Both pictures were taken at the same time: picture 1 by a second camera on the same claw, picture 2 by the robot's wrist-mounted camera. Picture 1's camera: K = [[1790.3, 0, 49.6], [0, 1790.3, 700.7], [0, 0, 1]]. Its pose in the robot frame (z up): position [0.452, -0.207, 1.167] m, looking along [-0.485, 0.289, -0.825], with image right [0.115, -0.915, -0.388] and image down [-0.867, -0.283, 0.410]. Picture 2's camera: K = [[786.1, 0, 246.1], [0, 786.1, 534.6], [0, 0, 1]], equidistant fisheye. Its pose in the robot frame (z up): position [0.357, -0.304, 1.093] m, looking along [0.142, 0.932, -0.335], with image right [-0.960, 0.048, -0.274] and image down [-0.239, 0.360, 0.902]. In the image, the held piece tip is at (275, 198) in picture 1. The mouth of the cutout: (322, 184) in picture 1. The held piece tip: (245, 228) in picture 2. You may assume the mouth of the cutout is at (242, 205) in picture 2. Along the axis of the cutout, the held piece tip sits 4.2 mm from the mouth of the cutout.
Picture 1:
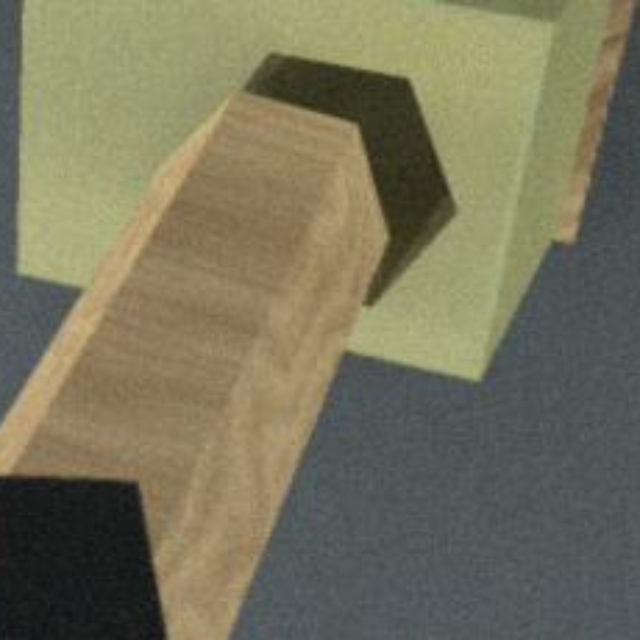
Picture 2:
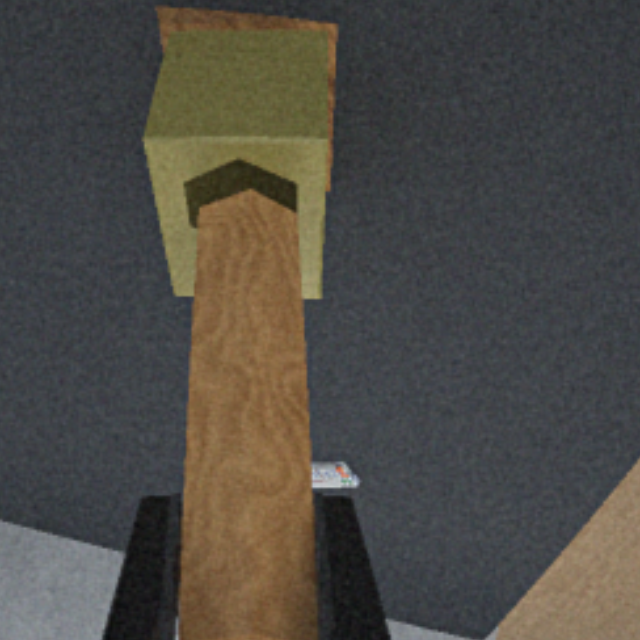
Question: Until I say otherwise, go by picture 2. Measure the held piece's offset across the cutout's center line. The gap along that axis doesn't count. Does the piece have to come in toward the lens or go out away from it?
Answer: in
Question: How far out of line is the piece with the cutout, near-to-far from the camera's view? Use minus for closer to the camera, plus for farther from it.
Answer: +4 mm
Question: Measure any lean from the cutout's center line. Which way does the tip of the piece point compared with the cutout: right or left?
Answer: Left
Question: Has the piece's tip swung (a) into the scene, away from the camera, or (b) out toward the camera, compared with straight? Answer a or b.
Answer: a
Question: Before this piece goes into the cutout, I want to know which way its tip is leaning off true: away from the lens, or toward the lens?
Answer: Away from the lens
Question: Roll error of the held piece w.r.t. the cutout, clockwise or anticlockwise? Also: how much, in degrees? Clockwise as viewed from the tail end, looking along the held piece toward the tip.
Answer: 7 degrees clockwise
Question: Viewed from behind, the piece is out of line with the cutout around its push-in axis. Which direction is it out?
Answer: Clockwise
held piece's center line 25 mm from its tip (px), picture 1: (220, 305)
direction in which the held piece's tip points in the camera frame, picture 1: [0.32, -0.66, 0.68]
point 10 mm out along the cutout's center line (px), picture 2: (239, 232)
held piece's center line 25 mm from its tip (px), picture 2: (245, 296)
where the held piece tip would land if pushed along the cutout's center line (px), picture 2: (247, 216)
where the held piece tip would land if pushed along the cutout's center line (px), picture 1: (286, 185)
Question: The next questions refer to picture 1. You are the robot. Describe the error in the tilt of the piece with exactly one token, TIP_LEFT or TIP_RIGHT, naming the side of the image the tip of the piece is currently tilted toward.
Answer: TIP_LEFT
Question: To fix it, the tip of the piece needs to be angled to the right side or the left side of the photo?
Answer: It needs to be angled to the right side.
